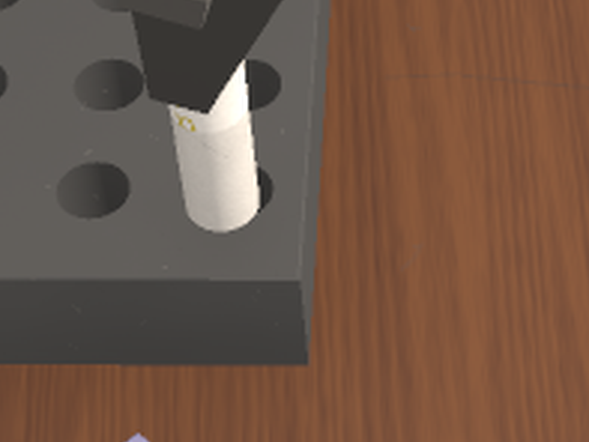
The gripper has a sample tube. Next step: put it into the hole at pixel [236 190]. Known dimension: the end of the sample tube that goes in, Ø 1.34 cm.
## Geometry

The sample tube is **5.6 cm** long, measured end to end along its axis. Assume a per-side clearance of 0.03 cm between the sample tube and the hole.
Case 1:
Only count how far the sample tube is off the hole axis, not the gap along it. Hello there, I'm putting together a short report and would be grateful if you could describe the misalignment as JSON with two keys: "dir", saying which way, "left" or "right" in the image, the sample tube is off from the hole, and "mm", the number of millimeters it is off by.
{"dir": "left", "mm": 2.8}

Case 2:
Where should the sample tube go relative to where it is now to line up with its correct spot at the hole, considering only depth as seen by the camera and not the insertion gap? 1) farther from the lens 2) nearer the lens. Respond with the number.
1

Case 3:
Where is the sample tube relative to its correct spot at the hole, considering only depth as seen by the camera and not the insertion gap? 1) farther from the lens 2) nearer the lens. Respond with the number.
2

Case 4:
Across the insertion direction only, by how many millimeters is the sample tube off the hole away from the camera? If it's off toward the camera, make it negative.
-9.1 mm
